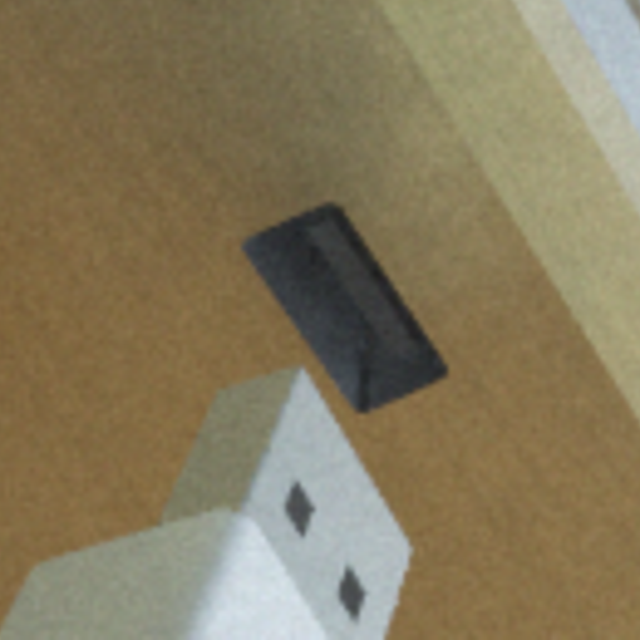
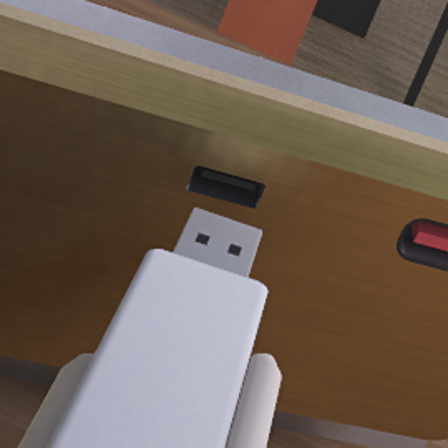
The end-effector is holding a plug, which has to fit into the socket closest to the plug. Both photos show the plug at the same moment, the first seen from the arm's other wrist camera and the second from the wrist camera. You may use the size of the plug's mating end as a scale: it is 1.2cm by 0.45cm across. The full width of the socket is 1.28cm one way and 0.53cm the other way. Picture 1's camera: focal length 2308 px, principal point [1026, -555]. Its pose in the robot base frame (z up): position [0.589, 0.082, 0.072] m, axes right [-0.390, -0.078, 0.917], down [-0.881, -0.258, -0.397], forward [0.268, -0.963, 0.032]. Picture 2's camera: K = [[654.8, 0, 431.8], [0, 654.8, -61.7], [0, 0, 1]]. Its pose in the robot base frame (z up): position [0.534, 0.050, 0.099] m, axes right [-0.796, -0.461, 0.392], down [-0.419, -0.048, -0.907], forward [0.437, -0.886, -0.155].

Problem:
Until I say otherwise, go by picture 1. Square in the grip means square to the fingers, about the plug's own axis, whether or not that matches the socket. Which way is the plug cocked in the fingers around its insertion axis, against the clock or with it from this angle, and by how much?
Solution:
With the clock, 25°

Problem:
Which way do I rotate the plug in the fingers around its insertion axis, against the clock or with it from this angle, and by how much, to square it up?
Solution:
Against the clock, 25°

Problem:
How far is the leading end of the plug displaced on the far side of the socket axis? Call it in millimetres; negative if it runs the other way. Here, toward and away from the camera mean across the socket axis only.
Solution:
2.2

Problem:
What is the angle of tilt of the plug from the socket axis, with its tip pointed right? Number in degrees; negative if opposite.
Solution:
11

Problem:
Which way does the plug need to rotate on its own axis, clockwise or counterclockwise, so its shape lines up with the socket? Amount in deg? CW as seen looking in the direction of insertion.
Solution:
counterclockwise, 1°
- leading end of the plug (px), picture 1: [316, 468]
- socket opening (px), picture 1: [347, 310]
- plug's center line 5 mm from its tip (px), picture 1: [285, 552]
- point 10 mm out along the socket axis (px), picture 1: [329, 461]
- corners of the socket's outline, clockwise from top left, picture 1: [236, 242], [335, 198], [453, 375], [358, 417]
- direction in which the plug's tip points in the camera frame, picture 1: [0.00, -0.34, 0.94]
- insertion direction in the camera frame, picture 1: [-0.19, -0.36, 0.91]
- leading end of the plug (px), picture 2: [224, 227]
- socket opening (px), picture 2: [226, 187]
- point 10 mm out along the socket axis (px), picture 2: [217, 223]
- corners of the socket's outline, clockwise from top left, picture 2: [195, 164], [266, 184], [256, 209], [185, 190]
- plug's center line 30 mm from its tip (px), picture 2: [152, 411]
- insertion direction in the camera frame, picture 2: [-0.15, -0.23, 0.96]
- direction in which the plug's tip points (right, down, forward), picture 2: [0.00, -0.34, 0.94]
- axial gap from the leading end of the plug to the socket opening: 8.1 mm
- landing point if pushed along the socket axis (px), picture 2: [232, 197]
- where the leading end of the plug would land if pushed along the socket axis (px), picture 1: [332, 345]

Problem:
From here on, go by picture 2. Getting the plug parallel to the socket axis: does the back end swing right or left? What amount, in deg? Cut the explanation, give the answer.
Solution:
right, 6°

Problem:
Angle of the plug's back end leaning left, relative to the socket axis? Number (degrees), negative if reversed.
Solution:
6
